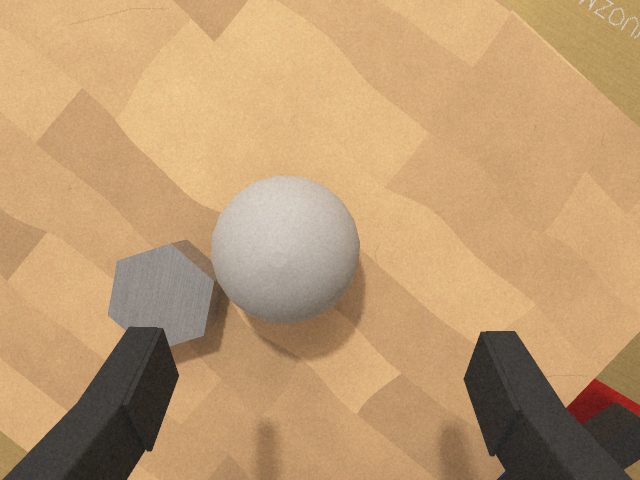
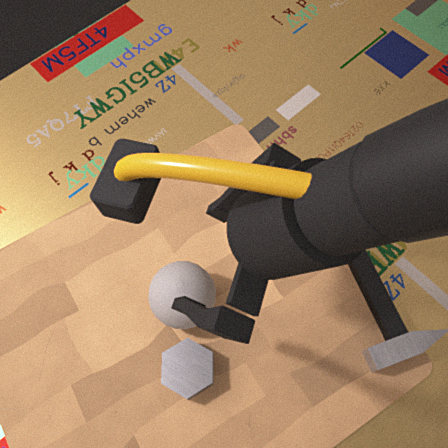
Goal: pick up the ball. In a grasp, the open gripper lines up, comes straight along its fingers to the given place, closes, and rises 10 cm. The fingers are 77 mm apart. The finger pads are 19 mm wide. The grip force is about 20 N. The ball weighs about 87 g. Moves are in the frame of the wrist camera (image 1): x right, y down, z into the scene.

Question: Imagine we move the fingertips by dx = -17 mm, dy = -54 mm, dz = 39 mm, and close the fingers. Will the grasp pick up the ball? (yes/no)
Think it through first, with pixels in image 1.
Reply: Open fingertips: (166, 170) and (380, 172)
Their height above the table: 64 mm
Way in: clear.
Between the pads: nothing. They close 3 mm to the side of it.
Answer: no
